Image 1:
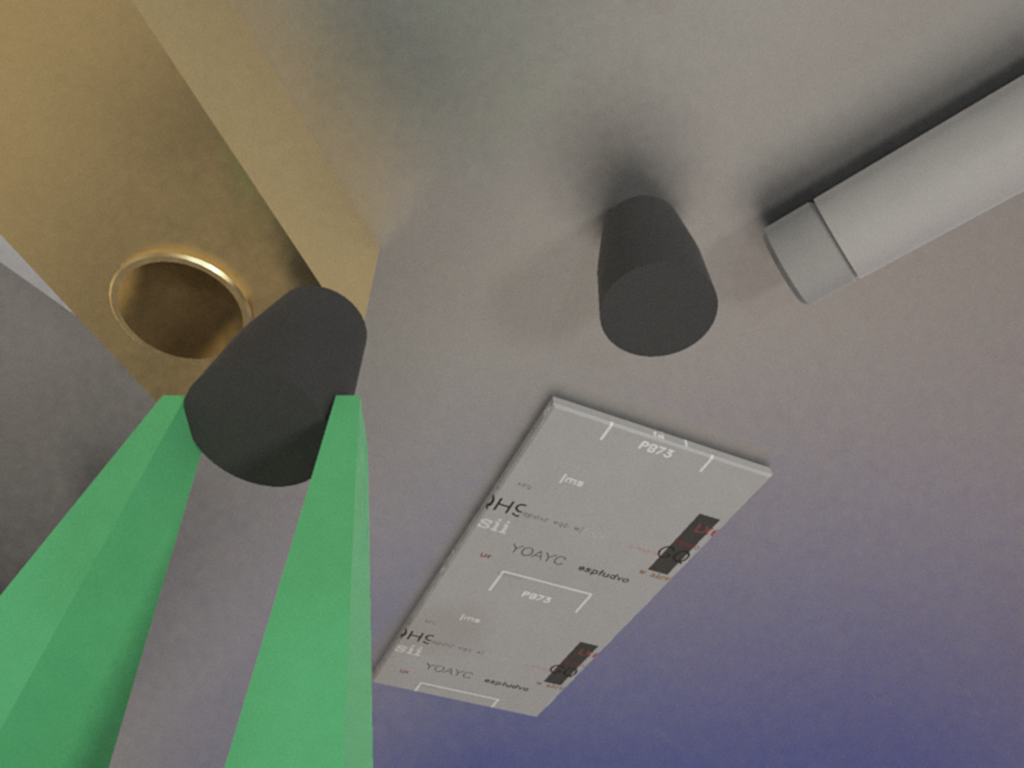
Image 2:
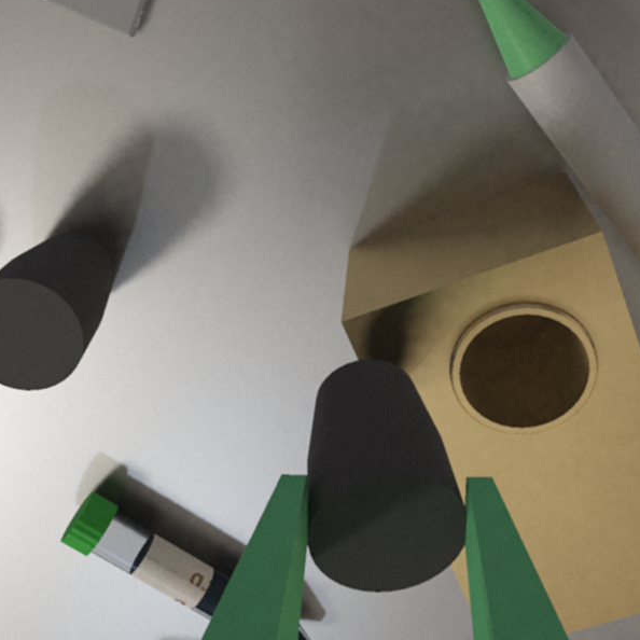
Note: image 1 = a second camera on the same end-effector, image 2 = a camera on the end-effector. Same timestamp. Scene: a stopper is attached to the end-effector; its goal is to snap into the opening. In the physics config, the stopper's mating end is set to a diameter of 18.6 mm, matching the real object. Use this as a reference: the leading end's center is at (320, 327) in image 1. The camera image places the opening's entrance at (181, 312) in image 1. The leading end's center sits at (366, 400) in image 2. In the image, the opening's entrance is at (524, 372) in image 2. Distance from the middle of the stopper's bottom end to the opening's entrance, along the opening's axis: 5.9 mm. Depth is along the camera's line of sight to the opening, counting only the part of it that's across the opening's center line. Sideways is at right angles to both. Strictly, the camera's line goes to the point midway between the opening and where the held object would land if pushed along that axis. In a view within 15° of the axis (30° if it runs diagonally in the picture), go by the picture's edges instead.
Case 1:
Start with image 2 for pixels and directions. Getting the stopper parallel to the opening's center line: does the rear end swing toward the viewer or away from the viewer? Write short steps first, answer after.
If it were straight, the stopper would be seen about 32° from end-on
It's seen about 39° from end-on
Its rear end leans 39 - 32 = 7° away from the viewer, so its leading end points toward the viewer
Answer: Toward

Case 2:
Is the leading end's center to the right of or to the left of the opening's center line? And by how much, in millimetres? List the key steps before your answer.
Leading end at (366, 400), opening at (524, 372)
Gap along the axis ≈ 5.9 mm
Pushed straight in, it lands at (367, 379)
Its miss has a component of 156.9 px to the left
Scale that way ≈ 6.64 px/mm
Offset = 156.9 / 6.64 = 23.6 mm
Answer: Left, 23.6 mm

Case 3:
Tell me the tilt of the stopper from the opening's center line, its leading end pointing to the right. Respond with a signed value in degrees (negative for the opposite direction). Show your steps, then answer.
Leading end at (366, 400)
20 mm back along its center line: (383, 501)
If it were straight, that would be at (362, 486)
The difference has a component of 18.3 px to the right
At about 7.94 px/mm, that's 18.3 / 7.94 = 2.3 mm
Its rear end leans asin(2.3 / 20) = 7° that way, so its leading end points to the left
Answer: -7
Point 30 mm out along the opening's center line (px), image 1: (115, 448)
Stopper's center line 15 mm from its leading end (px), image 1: (286, 383)
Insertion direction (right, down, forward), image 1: [0.00, -0.67, 0.74]
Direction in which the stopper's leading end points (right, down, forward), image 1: [0.13, -0.57, 0.81]
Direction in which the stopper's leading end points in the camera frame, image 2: [-0.11, -0.46, 0.88]
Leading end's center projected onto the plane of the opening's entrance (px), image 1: (326, 305)

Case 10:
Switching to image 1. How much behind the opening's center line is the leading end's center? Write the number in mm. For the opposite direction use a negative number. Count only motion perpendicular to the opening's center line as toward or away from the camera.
-12.1

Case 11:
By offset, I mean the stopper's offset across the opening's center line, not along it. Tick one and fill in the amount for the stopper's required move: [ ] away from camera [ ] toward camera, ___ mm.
Away from camera, 12.1 mm

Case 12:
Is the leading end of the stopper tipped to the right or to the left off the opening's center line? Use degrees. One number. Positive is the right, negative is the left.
+10

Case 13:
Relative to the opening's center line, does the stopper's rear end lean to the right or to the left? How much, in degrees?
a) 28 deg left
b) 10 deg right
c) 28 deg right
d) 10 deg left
d
